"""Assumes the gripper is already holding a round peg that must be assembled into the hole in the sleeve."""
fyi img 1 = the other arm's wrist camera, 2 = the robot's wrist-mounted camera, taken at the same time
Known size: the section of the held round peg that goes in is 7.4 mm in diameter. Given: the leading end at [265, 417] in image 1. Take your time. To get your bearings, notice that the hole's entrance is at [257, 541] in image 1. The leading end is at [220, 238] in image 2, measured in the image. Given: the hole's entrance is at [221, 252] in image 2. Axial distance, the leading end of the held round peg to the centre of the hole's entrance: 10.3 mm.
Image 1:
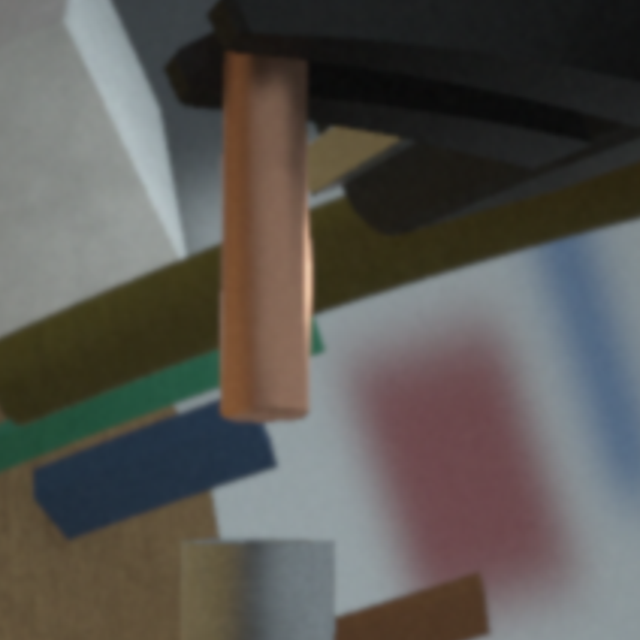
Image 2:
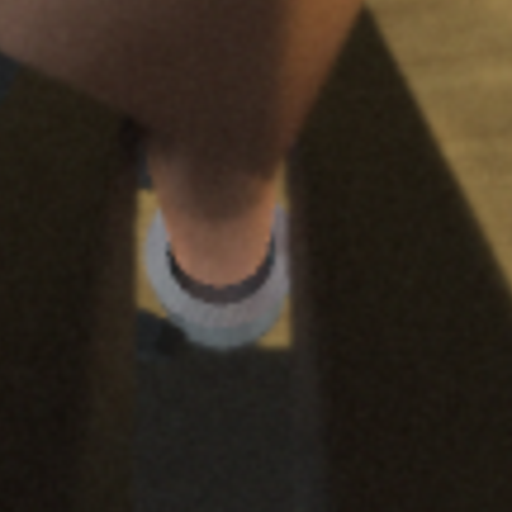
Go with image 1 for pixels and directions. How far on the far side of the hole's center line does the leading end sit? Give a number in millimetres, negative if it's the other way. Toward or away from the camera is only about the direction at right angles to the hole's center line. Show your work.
Leading end at [265, 417], hole at [257, 541]
Gap along the axis ≈ 10.3 mm
Pushed straight in, it lands at [265, 540]
Its miss has a component of 0.1 px further from the camera
Scale that way ≈ 0.35 px/mm
Offset = 0.1 / 0.35 = 0.3 mm
=> +0.3
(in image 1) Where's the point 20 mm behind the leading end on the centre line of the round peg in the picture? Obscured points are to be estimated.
[265, 194]
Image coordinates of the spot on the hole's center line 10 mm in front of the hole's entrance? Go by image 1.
[258, 420]
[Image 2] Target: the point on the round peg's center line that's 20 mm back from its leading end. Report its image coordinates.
[215, 181]
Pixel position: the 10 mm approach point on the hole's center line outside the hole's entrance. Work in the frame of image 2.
[219, 230]
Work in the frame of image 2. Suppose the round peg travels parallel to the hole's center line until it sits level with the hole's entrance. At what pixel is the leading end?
[221, 259]
